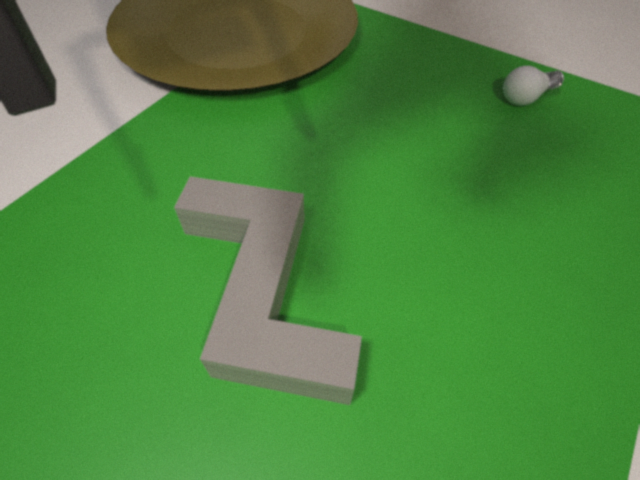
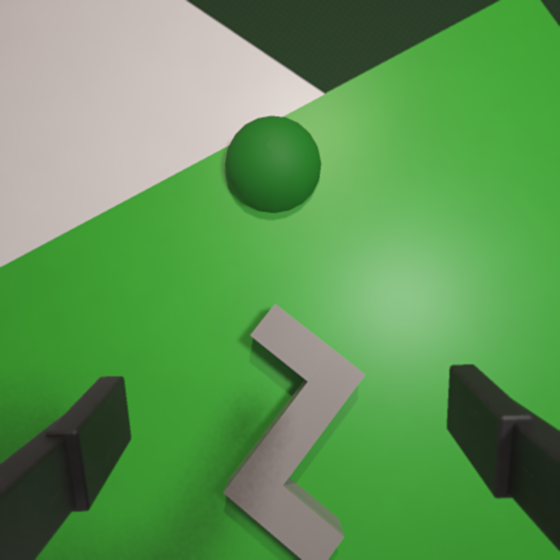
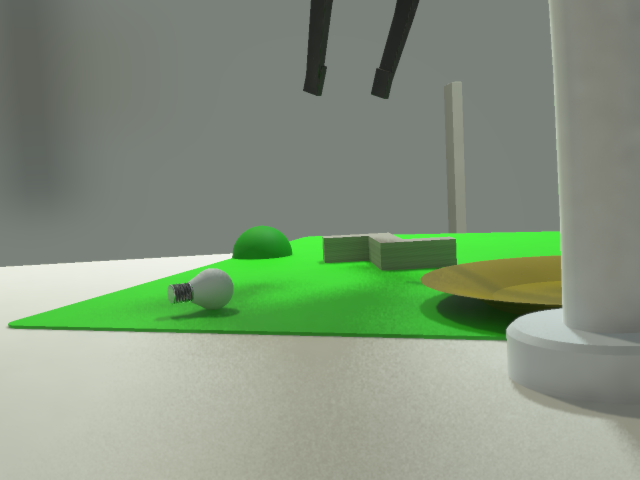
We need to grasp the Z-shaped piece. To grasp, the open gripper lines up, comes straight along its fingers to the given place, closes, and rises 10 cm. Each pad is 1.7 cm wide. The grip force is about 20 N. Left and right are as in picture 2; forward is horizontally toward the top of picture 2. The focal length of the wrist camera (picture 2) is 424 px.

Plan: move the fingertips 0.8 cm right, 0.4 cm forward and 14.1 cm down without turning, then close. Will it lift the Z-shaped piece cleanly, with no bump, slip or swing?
No.

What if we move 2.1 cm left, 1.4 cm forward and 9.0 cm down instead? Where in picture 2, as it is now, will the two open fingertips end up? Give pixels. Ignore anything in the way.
(154, 348) and (334, 342)

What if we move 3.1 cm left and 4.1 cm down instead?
(86, 390) and (322, 382)

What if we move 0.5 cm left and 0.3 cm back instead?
(110, 417) and (429, 407)

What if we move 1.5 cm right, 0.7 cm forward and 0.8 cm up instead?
(176, 386) and (516, 374)

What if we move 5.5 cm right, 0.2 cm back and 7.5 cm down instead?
(309, 386) and (506, 380)

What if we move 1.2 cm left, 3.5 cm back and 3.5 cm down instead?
(125, 493) and (380, 485)

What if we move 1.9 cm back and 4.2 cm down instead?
(167, 441) and (407, 433)
